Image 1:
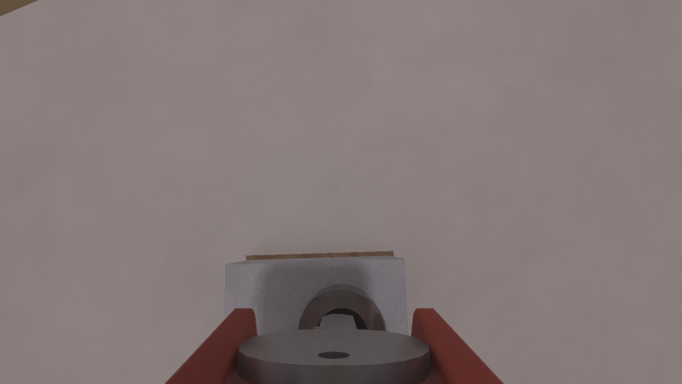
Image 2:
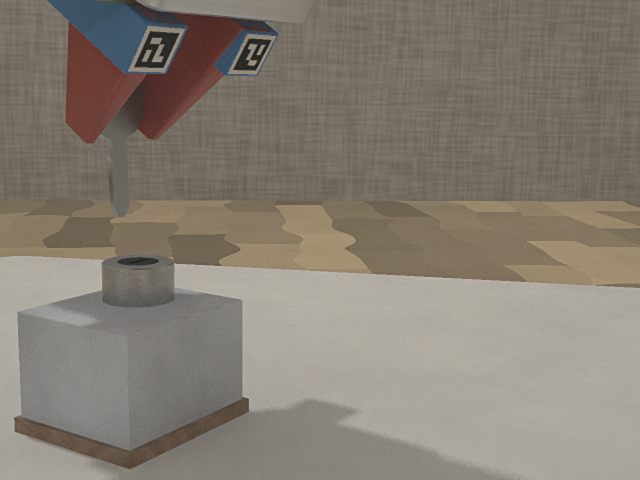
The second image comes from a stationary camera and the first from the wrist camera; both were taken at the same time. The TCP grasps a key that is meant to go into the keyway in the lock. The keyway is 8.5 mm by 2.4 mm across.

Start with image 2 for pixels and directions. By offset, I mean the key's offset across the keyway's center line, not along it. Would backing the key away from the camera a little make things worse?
Yes

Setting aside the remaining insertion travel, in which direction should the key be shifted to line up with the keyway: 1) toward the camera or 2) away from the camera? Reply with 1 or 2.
1

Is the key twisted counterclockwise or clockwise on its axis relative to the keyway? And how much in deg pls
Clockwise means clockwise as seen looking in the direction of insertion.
2° clockwise

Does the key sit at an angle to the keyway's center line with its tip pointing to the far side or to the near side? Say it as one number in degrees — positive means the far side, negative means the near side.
-2

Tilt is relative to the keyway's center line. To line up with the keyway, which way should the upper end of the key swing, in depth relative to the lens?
Toward the lens

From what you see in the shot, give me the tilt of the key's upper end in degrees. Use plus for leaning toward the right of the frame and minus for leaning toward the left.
-2°

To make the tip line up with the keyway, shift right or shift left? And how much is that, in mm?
6.0 mm right
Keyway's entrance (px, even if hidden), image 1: [341, 334]
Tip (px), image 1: [335, 318]
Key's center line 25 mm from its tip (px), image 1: [334, 336]
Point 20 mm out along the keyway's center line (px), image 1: [342, 354]
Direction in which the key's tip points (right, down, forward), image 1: [0.01, 0.19, 0.98]
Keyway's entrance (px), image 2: [138, 261]
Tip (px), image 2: [119, 216]
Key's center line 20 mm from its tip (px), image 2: [116, 158]
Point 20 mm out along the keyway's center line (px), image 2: [137, 203]
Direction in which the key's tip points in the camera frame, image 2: [0.02, 0.99, 0.15]
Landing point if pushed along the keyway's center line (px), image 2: [120, 259]
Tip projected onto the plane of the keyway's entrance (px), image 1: [335, 308]
